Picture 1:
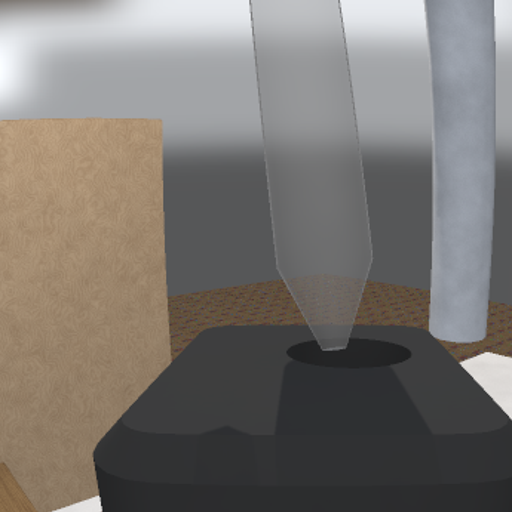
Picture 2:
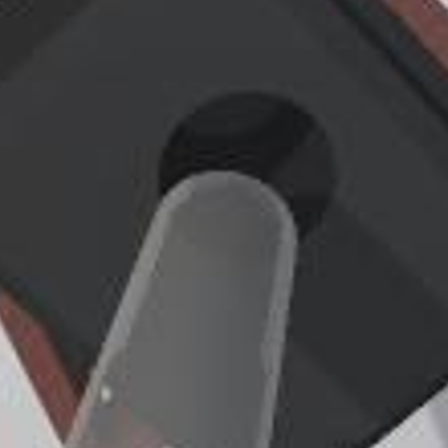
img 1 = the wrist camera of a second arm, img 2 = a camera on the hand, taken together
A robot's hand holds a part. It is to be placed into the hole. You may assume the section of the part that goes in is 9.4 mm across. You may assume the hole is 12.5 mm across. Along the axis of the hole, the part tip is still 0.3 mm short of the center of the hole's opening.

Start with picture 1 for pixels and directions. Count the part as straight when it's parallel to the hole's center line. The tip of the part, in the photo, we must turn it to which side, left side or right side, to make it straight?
left
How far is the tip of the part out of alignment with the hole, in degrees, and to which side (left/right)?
7 degrees, right
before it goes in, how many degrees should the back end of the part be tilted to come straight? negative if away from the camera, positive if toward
+7°
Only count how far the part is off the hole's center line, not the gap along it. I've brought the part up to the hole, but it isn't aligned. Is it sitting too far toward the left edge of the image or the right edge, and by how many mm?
The left edge, 1.5 mm
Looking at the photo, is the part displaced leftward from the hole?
Yes
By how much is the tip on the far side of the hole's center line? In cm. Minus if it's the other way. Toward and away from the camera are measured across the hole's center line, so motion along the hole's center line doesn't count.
-0.04
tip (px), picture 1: [334, 348]
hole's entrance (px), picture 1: [349, 351]
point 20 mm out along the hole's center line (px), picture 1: [350, 147]
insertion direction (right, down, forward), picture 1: [0.00, 0.96, 0.27]
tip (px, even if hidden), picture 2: [234, 196]
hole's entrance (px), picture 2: [247, 177]
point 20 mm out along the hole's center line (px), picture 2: [277, 296]
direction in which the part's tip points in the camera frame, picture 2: [0.18, -0.29, 0.94]
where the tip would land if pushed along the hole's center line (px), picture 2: [234, 194]
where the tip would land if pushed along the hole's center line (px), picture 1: [334, 352]
